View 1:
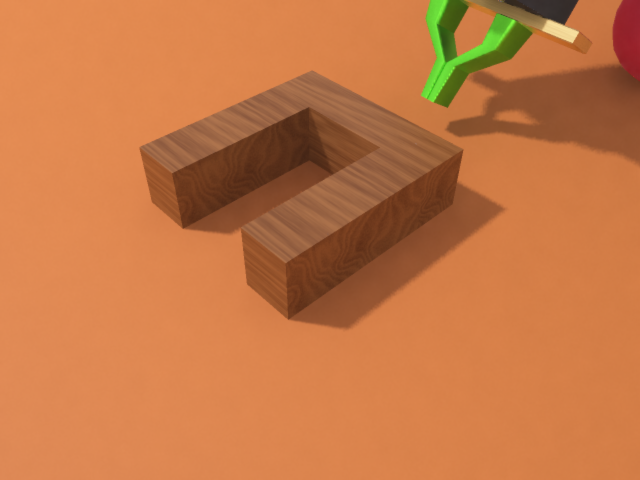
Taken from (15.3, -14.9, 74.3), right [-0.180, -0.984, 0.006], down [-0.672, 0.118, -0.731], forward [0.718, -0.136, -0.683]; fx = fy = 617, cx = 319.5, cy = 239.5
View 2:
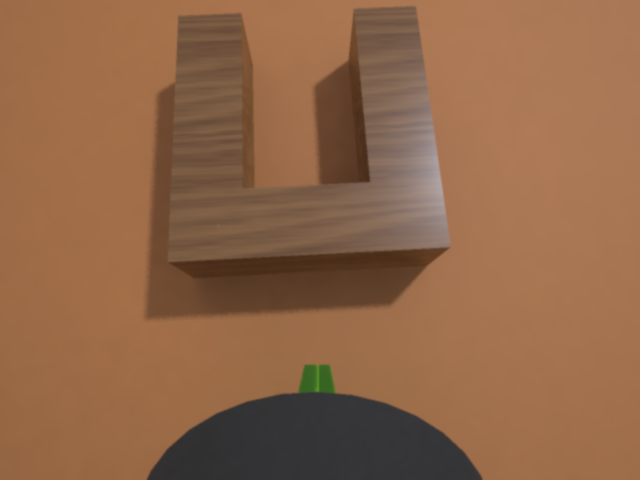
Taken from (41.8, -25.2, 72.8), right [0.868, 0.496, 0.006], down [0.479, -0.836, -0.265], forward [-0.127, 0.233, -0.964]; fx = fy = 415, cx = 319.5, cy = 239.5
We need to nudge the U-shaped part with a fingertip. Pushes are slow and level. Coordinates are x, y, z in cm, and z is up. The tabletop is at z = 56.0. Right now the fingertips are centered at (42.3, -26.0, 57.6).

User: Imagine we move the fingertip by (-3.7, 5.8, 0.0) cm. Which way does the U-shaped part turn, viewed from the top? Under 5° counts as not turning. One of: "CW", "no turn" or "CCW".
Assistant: no turn
